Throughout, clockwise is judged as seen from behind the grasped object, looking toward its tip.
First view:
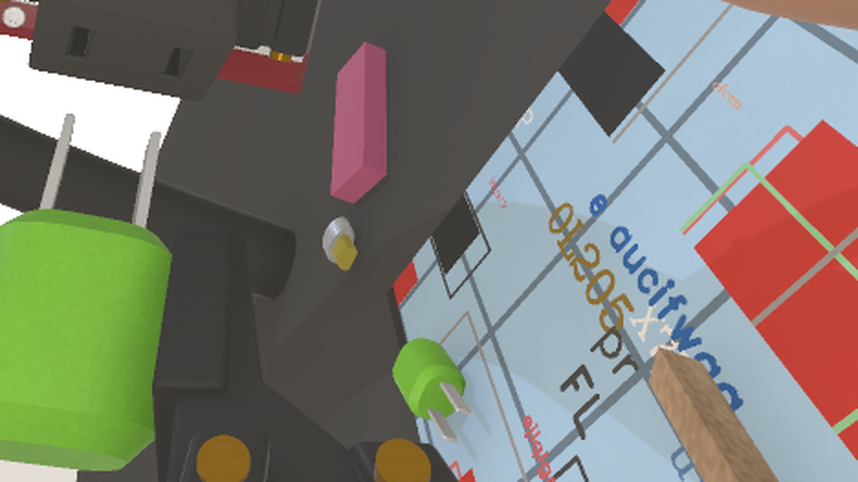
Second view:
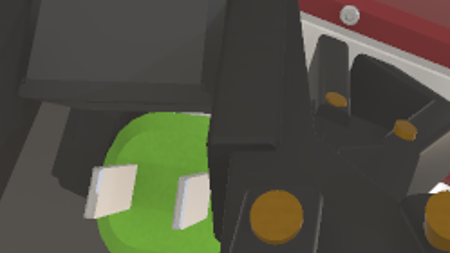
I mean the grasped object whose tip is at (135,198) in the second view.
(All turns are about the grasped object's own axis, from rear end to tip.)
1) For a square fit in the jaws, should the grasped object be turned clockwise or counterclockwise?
Counterclockwise
